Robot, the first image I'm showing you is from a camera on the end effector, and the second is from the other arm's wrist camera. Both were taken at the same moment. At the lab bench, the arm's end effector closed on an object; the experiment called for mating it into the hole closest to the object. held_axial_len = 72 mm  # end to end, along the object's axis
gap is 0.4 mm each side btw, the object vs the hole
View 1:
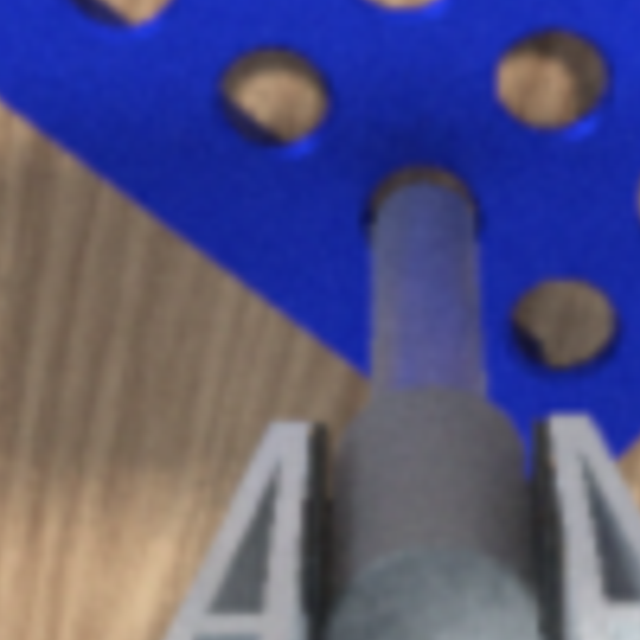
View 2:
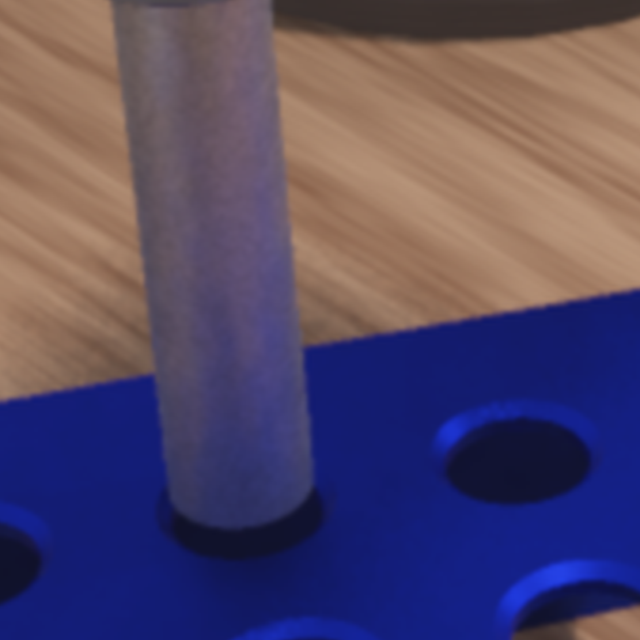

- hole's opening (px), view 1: (421,219)
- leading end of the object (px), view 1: (424,228)
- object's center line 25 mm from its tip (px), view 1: (427,341)
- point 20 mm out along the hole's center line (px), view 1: (423,306)
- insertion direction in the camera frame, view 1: [0.00, -0.38, 0.93]
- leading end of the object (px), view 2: (241,483)
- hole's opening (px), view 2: (246,502)
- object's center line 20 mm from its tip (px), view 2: (219,271)
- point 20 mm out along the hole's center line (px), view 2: (224,293)
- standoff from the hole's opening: 2 mm
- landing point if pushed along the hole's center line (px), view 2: (243,505)
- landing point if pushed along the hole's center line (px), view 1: (424,219)

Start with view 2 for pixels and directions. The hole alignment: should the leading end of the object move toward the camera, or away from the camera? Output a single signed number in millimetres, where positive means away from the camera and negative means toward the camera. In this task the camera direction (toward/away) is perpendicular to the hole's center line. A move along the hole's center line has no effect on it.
0
